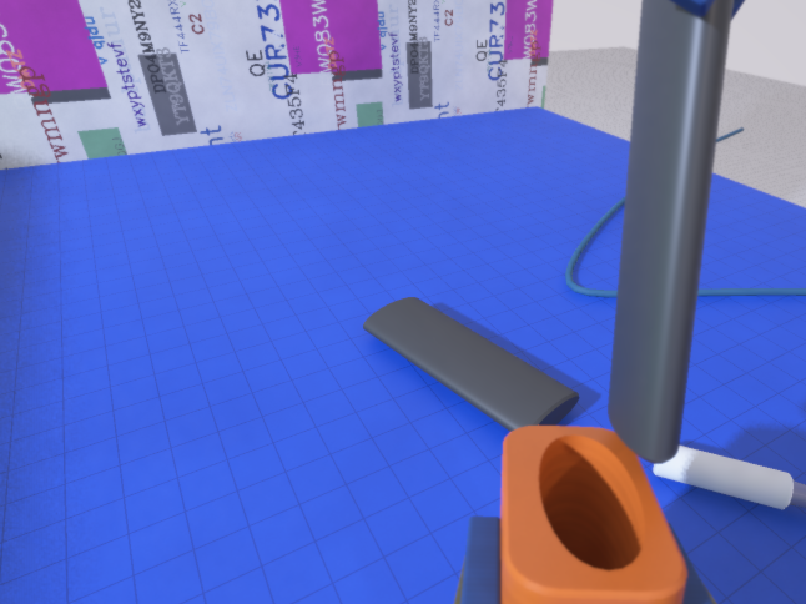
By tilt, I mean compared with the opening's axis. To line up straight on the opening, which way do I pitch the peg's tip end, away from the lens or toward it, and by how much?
Away from the lens, 4°
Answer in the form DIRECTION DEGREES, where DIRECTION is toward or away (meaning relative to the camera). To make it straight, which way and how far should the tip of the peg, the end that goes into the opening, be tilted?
away 4
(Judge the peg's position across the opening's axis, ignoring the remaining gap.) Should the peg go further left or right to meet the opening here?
left
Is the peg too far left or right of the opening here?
right
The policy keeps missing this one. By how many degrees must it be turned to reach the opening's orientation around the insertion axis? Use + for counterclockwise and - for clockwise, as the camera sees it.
4°
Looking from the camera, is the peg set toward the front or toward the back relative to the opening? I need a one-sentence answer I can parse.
It is set toward the back.
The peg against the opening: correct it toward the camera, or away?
toward the camera
